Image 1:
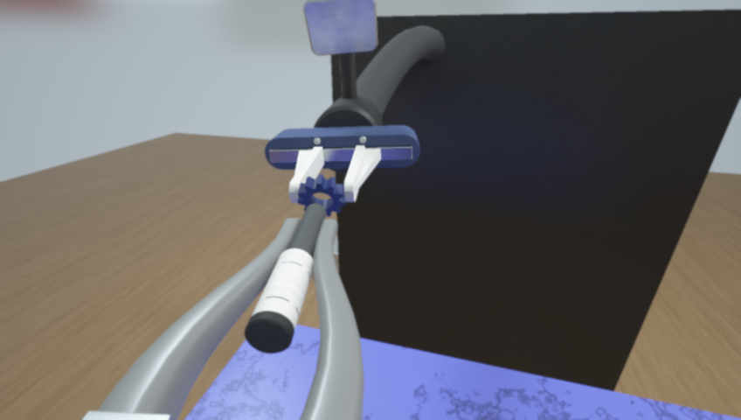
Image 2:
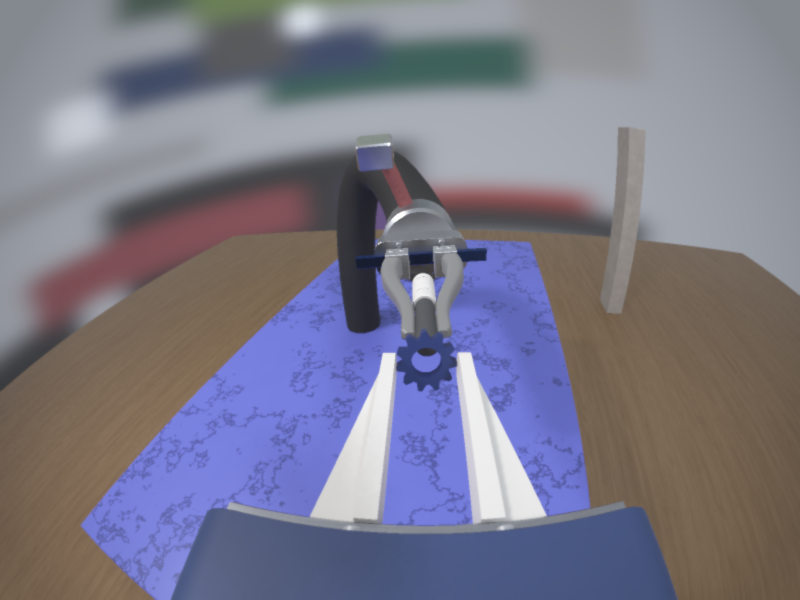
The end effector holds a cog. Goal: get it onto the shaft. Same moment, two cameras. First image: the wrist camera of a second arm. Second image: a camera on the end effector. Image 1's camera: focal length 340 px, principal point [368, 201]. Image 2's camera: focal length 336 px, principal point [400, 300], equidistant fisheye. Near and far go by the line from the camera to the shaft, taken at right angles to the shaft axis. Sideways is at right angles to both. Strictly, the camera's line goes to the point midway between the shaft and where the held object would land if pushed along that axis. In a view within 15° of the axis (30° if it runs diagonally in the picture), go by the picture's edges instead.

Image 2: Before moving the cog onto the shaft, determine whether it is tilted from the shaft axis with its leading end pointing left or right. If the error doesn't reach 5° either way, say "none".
none
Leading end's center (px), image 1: [321, 201]
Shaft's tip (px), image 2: [427, 347]
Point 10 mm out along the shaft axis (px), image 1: [319, 203]
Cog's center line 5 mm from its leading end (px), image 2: [426, 361]
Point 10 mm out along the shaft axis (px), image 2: [428, 360]
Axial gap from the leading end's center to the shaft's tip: 10.0 mm
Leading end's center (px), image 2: [425, 358]
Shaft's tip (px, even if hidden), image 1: [316, 212]
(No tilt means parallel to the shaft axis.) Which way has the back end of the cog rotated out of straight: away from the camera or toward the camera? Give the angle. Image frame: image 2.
Toward the camera, 20°
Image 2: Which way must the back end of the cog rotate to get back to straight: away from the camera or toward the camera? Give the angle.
Away from the camera, 20°
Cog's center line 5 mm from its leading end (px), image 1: [322, 194]
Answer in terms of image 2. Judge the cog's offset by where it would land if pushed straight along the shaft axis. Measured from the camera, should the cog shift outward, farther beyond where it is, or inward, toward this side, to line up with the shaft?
Outward
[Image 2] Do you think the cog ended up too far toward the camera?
Yes
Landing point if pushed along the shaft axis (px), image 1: [317, 210]
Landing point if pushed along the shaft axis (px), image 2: [425, 345]
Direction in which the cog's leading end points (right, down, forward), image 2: [0.04, -0.09, 1.00]
